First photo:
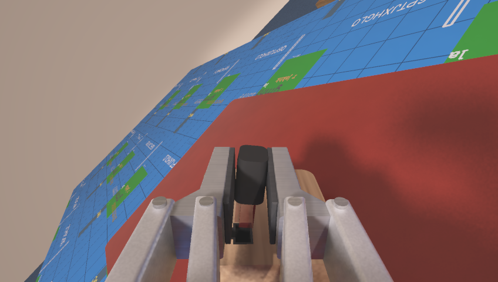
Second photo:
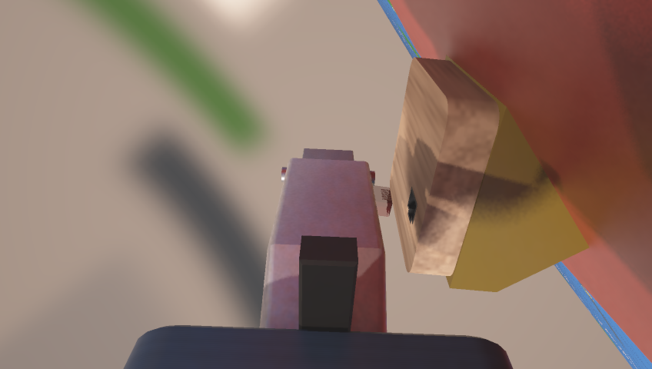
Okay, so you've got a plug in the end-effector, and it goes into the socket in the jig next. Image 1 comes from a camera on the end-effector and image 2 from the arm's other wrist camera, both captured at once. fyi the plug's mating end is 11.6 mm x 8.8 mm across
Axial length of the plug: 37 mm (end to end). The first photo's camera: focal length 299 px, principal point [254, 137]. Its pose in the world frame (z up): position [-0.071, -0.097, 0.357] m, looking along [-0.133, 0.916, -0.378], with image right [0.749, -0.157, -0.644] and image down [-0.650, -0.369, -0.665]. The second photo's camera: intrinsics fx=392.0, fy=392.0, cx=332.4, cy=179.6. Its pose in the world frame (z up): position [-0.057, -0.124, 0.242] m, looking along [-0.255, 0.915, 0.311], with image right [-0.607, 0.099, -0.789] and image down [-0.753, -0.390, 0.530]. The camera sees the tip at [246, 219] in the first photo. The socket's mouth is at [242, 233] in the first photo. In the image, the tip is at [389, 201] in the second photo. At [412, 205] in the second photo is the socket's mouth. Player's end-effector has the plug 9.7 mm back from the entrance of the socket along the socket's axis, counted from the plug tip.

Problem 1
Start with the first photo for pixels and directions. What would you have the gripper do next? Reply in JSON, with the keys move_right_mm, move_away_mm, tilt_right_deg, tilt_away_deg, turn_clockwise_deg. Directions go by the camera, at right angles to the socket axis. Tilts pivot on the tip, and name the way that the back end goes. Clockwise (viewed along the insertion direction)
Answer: {"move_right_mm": -1.2, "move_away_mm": 1.0, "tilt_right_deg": -3, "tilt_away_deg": 0, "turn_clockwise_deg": -3}
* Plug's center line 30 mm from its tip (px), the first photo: [251, 166]
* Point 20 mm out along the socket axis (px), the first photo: [244, 201]
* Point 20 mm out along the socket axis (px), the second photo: [363, 200]
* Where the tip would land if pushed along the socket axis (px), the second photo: [413, 204]
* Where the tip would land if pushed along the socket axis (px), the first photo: [245, 234]
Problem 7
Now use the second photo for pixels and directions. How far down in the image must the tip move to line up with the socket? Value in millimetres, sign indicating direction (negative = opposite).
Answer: 0
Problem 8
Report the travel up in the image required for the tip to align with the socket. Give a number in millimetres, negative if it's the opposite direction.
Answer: 0
